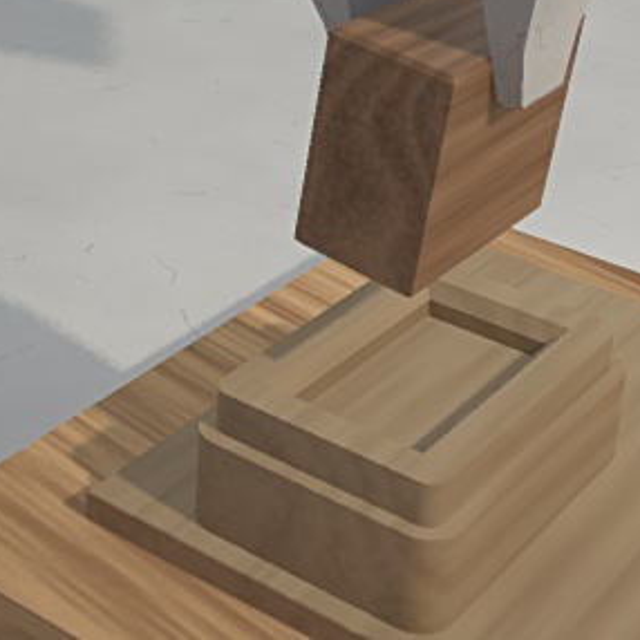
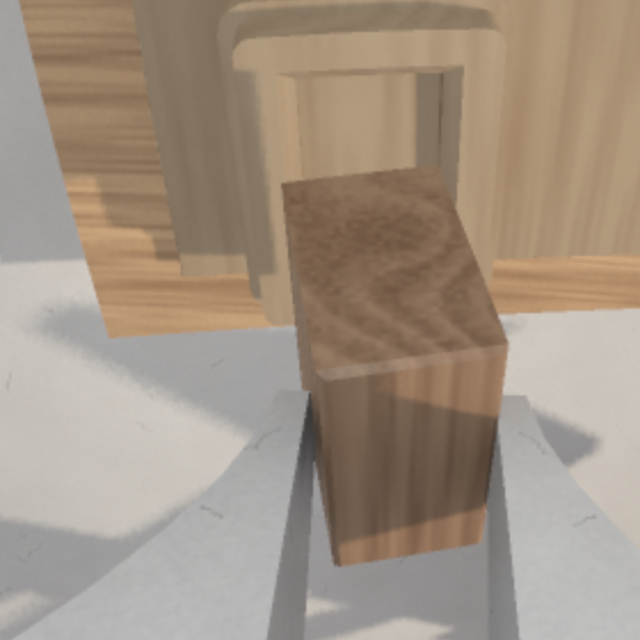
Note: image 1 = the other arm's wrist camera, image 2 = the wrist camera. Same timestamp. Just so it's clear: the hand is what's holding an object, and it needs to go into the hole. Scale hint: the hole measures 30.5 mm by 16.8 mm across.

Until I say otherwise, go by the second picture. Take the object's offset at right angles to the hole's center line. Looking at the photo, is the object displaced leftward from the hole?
Yes
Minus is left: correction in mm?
2 mm
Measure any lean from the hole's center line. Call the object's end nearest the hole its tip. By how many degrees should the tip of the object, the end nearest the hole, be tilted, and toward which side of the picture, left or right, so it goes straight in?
6.4° to the right
